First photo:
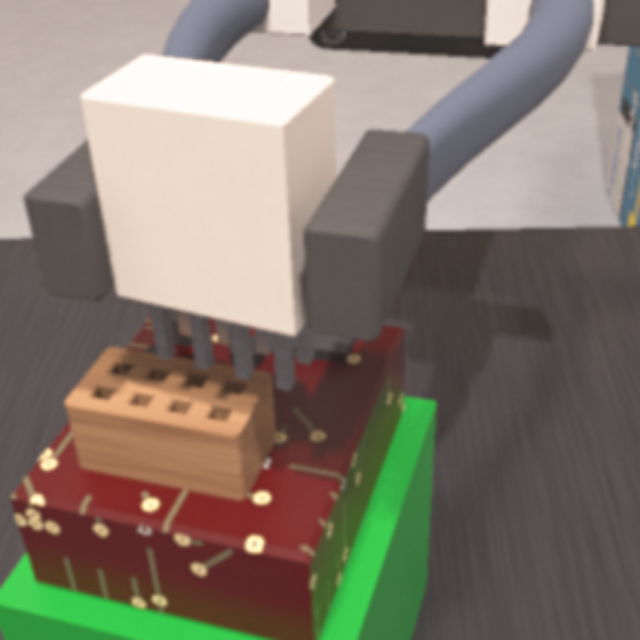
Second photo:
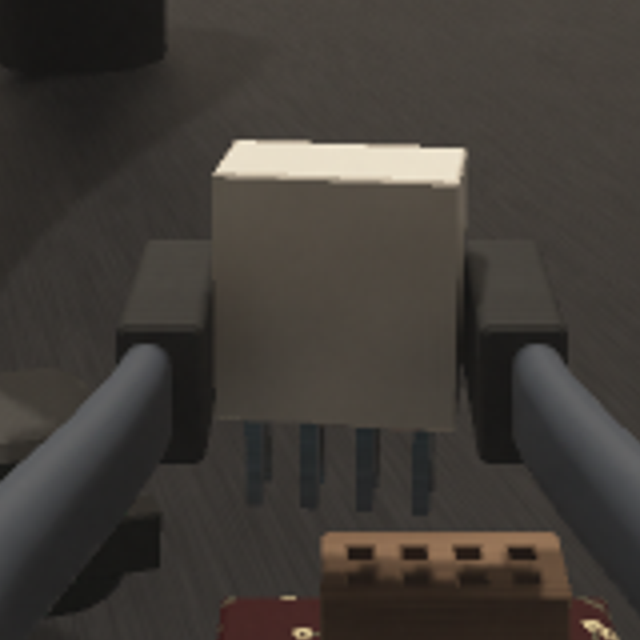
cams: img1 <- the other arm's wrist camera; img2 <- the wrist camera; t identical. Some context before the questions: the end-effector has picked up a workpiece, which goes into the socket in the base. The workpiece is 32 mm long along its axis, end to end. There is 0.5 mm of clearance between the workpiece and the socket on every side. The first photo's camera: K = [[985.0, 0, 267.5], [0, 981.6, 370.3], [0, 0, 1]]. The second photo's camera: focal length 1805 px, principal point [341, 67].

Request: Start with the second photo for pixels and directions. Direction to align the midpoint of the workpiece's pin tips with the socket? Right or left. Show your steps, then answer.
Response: Bottom at [341, 494], socket at [442, 564]
Gap along the axis ≈ 6.8 mm
Pushed straight in, it lands at [341, 561]
Its miss has a component of 101.6 px left
Scale that way ≈ 10.73 px/mm
Offset = 101.6 / 10.73 = 9.5 mm
Final answer: right
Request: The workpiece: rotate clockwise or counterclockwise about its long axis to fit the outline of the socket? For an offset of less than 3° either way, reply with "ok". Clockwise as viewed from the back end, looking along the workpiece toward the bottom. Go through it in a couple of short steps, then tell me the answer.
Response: Across its bottom, its midline runs from [252, 489] to [431, 499]
Matched to the socket, that would run from [250, 494] to [431, 494]
So it's rolled about 7° clockwise
Final answer: counterclockwise
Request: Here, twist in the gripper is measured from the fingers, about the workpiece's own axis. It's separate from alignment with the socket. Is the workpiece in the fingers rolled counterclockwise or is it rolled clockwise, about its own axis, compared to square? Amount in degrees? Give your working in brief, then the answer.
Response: Across its bottom, its midline runs from [252, 489] to [431, 499]
Square in the fingers, that would run from [250, 494] to [431, 494]
So it's rolled about 7° clockwise
Final answer: clockwise, 7°
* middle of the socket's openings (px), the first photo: [168, 388]
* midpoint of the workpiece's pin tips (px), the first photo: [235, 357]
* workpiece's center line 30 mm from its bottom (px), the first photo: [208, 106]
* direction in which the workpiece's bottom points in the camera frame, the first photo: [0.06, 0.80, 0.60]
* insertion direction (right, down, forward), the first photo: [0.06, 0.80, 0.60]
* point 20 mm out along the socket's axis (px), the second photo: [445, 363]
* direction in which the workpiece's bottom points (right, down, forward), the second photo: [0.00, 0.97, 0.22]
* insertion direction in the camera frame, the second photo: [0.00, 0.97, 0.23]
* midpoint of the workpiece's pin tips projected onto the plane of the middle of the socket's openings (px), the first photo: [240, 403]
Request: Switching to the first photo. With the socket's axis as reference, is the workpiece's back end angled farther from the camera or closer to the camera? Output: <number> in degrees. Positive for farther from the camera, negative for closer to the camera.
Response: 0
